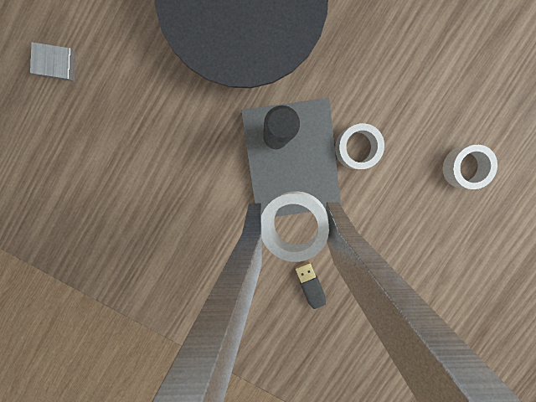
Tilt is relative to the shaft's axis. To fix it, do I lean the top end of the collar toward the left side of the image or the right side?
Right side

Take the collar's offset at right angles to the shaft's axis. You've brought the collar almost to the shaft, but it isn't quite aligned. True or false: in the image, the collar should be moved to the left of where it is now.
True

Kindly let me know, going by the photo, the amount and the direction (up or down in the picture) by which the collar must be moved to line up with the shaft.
Up, 48.2 mm
